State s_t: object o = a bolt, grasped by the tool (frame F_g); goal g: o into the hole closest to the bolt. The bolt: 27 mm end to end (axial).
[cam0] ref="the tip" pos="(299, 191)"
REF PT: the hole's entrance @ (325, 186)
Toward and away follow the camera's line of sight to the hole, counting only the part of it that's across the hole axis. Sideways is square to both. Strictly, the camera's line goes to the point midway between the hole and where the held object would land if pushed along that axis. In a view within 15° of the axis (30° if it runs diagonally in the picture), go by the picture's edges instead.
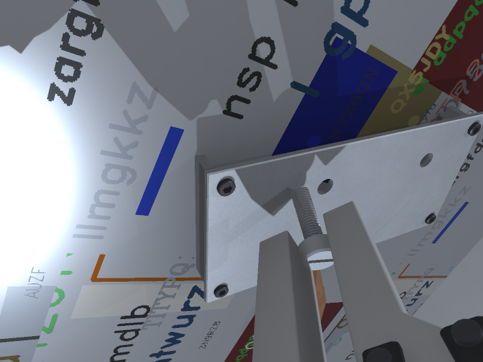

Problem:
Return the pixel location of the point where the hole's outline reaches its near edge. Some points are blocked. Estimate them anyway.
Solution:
(321, 182)
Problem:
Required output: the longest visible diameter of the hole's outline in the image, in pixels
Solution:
19 px
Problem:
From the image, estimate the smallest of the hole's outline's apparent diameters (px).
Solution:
11 px
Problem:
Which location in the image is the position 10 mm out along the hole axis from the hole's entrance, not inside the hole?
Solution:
(342, 203)
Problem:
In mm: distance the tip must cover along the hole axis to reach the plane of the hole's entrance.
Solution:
2.0 mm
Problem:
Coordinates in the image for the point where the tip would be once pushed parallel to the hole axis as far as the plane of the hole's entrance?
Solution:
(296, 187)
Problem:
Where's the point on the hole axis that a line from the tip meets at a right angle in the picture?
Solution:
(328, 190)
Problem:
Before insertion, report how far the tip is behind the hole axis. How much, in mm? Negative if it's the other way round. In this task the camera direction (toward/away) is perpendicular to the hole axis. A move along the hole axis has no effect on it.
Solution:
-10.5
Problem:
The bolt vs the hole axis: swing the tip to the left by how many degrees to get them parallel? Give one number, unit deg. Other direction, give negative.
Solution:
19.2
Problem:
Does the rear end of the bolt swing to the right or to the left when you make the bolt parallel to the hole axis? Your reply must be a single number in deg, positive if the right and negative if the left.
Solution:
19.2
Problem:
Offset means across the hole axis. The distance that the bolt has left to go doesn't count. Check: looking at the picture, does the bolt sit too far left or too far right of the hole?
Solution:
Too far left
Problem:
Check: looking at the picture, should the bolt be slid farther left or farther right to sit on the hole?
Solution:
Farther right
